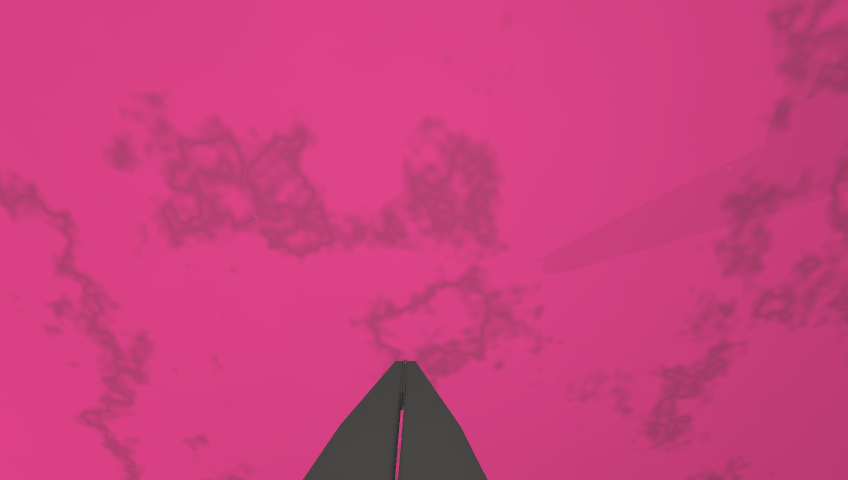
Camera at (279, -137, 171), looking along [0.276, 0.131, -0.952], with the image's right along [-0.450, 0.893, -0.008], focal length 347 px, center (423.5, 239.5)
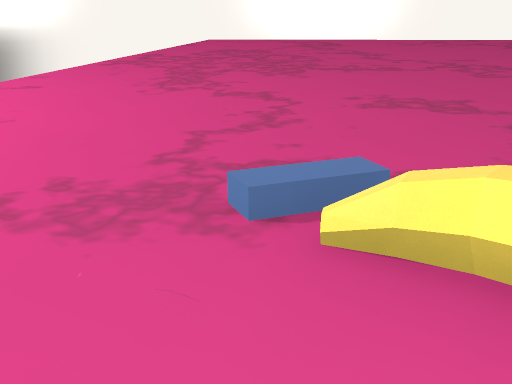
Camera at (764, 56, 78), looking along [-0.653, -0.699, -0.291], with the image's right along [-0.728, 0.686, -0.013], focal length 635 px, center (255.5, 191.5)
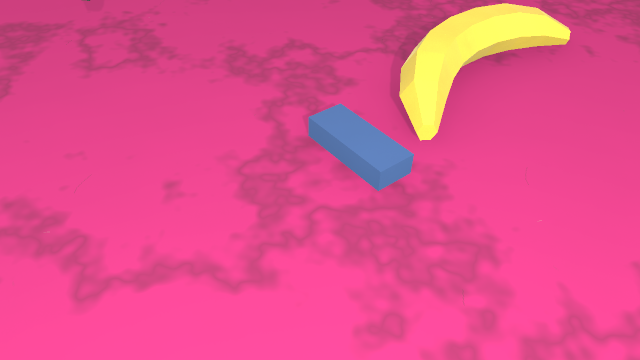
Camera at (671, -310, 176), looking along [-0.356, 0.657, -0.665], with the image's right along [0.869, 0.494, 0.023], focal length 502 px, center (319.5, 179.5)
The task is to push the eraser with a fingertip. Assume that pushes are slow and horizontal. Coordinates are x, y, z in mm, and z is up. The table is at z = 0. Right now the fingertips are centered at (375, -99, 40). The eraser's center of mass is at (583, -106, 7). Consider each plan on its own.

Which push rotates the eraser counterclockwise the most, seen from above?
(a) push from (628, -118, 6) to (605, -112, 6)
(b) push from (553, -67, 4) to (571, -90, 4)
(b)
